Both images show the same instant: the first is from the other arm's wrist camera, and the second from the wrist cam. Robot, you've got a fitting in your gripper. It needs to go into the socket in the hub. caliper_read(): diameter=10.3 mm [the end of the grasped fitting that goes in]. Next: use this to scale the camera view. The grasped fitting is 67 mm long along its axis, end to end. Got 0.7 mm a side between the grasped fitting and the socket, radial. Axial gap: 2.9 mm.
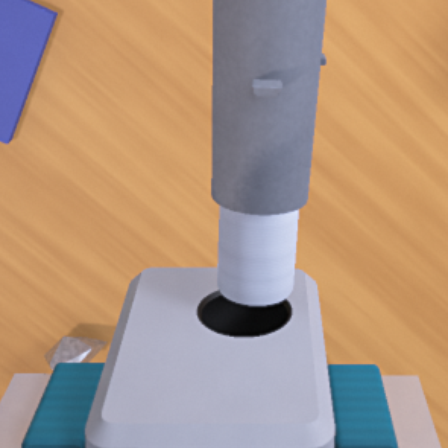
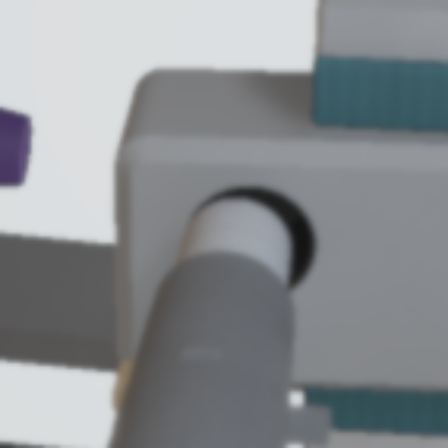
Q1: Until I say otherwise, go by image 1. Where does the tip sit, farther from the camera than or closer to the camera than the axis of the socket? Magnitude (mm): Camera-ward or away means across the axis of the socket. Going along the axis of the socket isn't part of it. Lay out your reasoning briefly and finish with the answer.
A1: Image 1: tip at [255, 287], socket at [244, 310]
Image 2: tip at [236, 246], socket at [250, 245]
Let g be the gap along the axis, d the offset away from image 1's camera, and s the offset to the right in image 1
s ≈ 1.4 mm
In image 1 it looks 3.0 mm out along the axis: 0.85 g + 0.53 d = 3.0
In image 2 it looks -1.3 mm across the axis (right is positive): -1.0 d - 0.08 s = -1.3
Solving: g = 2.8 mm, d = 1.2 mm
Answer: farther, 1.2 mm
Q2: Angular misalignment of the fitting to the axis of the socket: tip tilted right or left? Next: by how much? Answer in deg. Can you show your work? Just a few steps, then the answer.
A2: Tip at [255, 287]
30 mm back along its center line: [266, 69]
If it were straight, that would be at [257, 70]
The difference has a component of 8.5 px right
At about 8.17 px/mm, that's 8.5 / 8.17 = 1.0 mm
Its rear end leans asin(1.0 / 30) = 2° that way, so its tip points left
Answer: left, 2 degrees
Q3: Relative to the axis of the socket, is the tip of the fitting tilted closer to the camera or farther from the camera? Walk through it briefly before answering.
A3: If it were straight, the fitting would be seen about 60° from end-on
It's seen about 61° from end-on
Its rear end leans 61 - 60 = 1° farther from the camera, so its tip points closer to the camera
Answer: closer
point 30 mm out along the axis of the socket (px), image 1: [246, 96]
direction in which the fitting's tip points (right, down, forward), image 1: [-0.06, 0.95, 0.32]
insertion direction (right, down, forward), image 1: [-0.02, 0.94, 0.35]
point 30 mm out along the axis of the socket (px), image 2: [233, 425]
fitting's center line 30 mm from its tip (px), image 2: [204, 420]
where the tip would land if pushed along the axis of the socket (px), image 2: [238, 232]
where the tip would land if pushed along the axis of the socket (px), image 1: [254, 305]
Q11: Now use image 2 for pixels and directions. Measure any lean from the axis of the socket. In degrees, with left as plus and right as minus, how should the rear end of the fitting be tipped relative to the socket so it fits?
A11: -2°
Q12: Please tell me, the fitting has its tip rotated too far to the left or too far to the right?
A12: Too far to the right.
